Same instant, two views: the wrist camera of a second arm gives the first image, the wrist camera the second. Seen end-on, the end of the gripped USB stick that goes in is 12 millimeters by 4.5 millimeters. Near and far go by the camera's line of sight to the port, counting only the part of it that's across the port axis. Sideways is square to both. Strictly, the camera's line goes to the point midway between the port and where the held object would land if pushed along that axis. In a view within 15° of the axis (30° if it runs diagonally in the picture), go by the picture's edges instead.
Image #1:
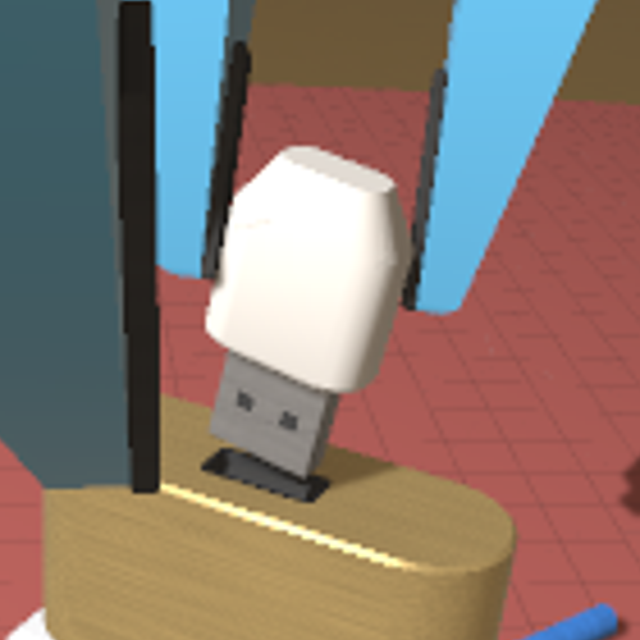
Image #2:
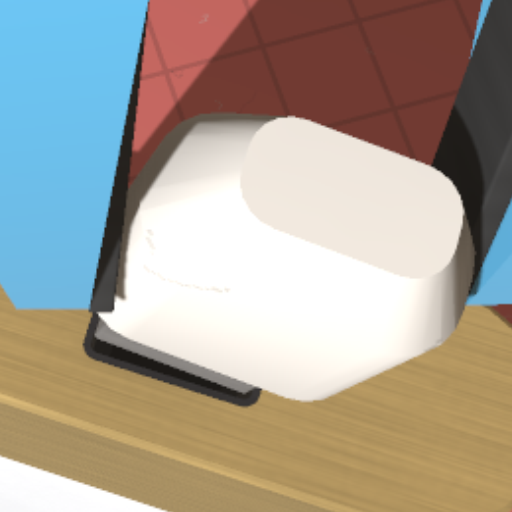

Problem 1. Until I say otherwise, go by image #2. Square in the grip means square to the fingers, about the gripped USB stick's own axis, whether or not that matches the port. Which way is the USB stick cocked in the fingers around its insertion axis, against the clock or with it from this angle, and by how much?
With the clock, 20°

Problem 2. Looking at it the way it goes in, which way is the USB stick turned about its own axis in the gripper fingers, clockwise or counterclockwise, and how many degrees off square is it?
20° clockwise

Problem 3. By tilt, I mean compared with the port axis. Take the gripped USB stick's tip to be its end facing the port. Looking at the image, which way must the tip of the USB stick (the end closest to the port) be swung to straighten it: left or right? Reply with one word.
right

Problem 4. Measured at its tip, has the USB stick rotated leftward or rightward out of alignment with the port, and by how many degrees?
Leftward, 9°
